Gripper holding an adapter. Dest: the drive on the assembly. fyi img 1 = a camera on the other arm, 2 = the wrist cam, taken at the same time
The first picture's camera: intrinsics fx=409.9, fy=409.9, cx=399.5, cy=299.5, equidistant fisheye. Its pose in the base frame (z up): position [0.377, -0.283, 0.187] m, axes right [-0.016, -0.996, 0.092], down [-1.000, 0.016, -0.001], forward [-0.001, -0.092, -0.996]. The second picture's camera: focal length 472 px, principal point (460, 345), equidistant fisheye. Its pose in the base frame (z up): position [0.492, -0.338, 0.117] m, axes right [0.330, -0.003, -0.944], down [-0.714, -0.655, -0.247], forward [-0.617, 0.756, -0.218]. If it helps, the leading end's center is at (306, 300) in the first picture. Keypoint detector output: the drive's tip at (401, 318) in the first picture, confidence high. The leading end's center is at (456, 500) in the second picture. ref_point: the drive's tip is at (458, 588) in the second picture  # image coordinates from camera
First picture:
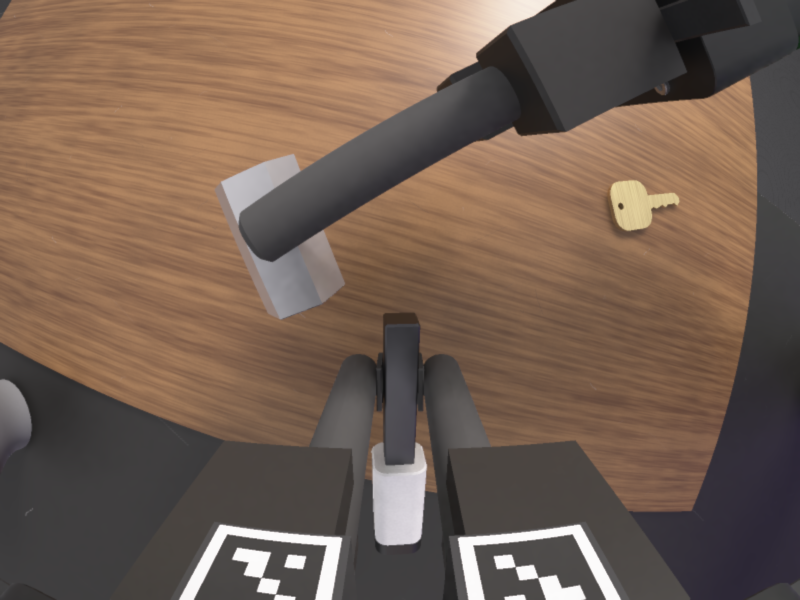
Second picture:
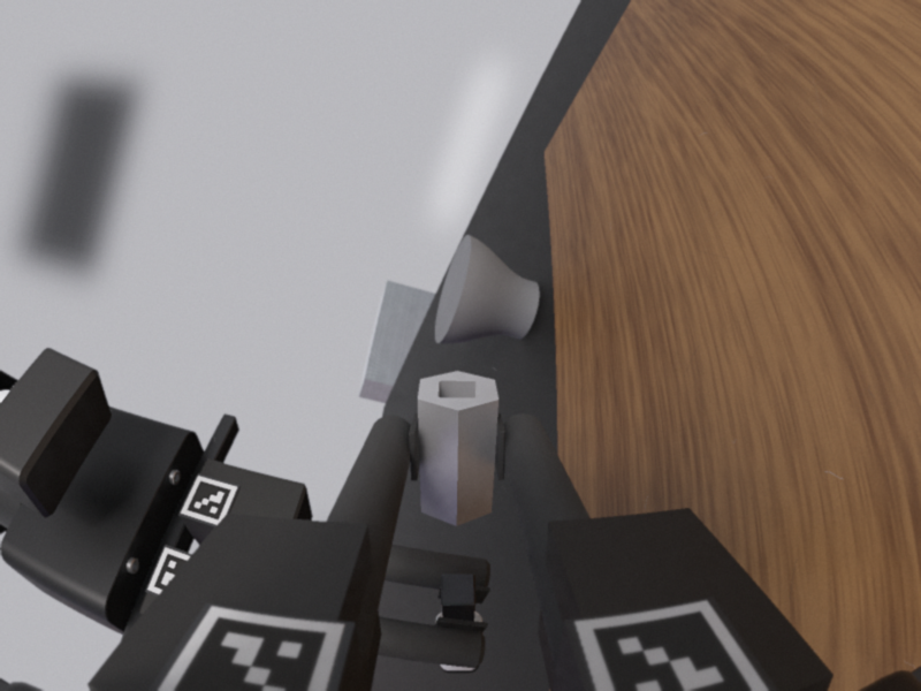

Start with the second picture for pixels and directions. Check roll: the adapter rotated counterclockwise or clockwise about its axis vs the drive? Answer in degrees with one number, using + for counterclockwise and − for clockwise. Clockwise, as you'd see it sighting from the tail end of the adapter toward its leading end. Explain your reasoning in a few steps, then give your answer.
Across its leading end, its midline runs from (422, 500) to (489, 500)
Matched to the drive, that would run from (422, 500) to (489, 500)
So it's rolled about 0°
Final answer: 0

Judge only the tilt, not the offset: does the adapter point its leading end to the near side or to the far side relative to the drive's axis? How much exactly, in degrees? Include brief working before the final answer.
If it were straight, the adapter would be seen about 30° from end-on
It's seen about 50° from end-on
Its tail end leans 50 - 30 = 20° to the far side, so its leading end points to the near side
Final answer: Near side, 20 degrees

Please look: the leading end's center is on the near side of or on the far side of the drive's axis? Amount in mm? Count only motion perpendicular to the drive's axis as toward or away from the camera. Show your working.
The second picture: leading end at (456, 500), drive at (458, 588)
The first picture: leading end at (306, 300), drive at (401, 318)
Let g be the gap along the axis, d the offset away from the second picture's camera, and s the offset to the right in the second picture
s ≈ -0.1 mm
In the second picture it looks 26.0 mm out along the axis: 0.33 g + 0.94 d = 26.0
In the first picture it looks 4.3 mm out along the axis: 0.93 g - 0.04 d + 0.37 s = 4.3
Solving: g = 5.8 mm, d = 25.6 mm
Final answer: Far side, 25.6 mm
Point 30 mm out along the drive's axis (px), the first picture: (403, 207)
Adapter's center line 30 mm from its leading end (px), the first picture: (261, 194)
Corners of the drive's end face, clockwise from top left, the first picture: (384, 313), (414, 312), (418, 323), (386, 324)
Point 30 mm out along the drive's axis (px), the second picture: (457, 544)
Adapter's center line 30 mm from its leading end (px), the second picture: (457, 411)
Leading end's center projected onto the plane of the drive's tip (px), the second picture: (456, 510)
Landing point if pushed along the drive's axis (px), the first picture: (307, 320)
